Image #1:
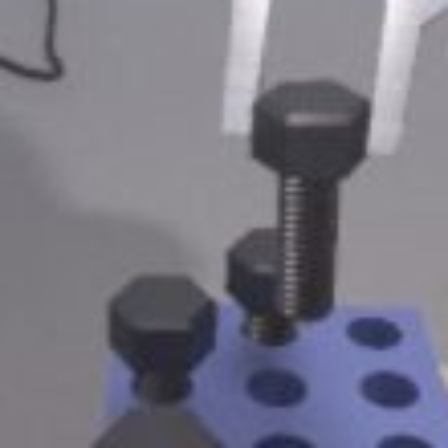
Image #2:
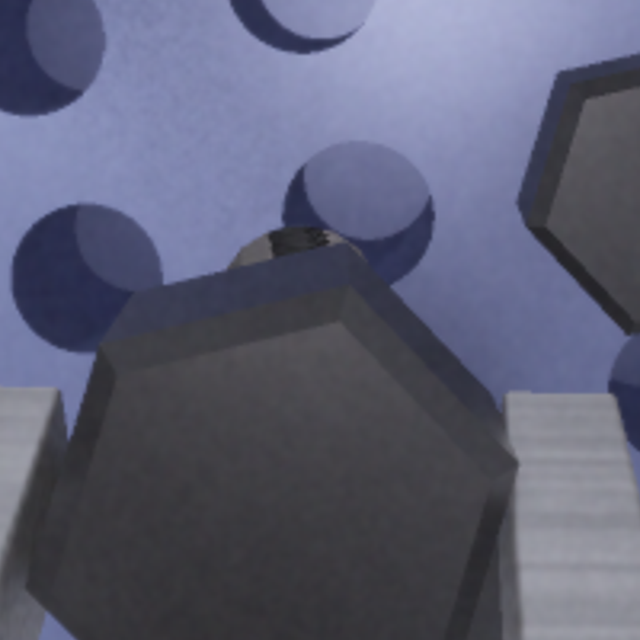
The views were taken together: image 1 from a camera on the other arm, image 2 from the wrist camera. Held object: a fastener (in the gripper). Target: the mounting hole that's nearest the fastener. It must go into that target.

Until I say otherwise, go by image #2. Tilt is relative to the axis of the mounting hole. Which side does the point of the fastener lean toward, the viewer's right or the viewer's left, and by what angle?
The viewer's left, 4°
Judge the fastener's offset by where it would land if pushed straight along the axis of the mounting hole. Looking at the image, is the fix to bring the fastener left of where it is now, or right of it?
The fix is to bring it right.
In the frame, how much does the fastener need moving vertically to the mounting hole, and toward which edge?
4.0 mm, toward the top edge
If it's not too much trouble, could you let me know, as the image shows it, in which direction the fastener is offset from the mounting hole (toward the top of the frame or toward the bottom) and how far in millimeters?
Toward the bottom of the frame, 4.0 mm
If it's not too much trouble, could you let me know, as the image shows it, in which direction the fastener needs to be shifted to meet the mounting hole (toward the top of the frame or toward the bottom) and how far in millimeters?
Toward the top of the frame, 4.0 mm
